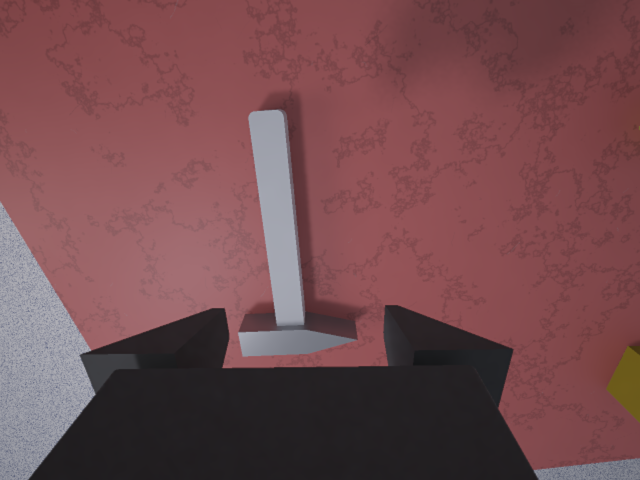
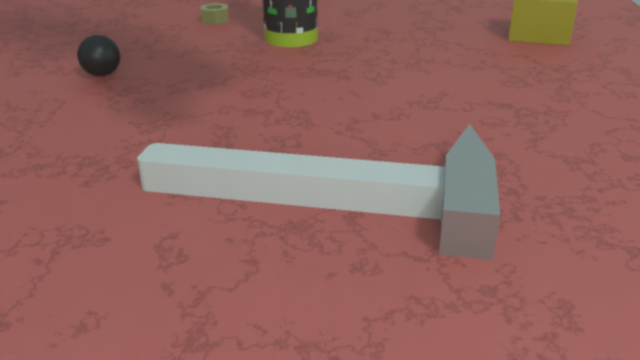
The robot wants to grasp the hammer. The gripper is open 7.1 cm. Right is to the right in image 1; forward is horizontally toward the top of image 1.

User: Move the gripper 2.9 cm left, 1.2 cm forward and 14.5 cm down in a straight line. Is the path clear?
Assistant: Yes
